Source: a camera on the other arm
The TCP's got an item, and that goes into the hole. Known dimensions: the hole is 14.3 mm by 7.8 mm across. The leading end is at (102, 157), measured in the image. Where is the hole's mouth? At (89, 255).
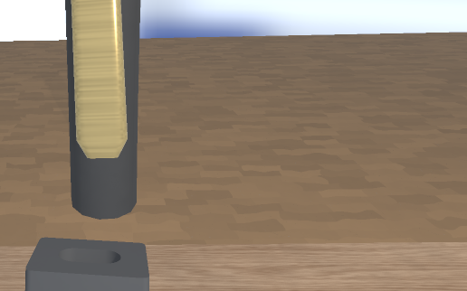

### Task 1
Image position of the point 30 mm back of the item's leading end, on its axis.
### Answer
(96, 25)
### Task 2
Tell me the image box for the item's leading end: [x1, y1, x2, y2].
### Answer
[87, 156, 117, 158]
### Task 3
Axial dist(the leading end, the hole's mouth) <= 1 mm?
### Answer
No
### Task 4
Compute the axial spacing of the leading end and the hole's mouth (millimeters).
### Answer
23.0 mm
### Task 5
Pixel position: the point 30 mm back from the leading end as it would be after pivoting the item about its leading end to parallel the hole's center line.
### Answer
(104, 24)
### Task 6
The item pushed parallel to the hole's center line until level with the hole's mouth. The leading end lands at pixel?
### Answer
(100, 261)
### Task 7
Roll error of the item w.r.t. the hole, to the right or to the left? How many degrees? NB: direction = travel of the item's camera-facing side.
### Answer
Left, 4°
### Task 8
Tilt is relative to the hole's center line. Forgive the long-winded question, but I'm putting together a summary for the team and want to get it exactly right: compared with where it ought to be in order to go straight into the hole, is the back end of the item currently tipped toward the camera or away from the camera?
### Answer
Away
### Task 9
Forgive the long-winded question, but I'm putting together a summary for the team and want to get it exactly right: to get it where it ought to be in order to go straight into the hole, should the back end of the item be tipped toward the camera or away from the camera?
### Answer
Toward
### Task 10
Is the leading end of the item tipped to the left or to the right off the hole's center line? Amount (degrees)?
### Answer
Right, 3°
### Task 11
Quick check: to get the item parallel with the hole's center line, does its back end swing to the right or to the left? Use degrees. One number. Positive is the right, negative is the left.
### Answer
+3
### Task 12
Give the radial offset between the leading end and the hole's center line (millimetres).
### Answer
4.1 mm
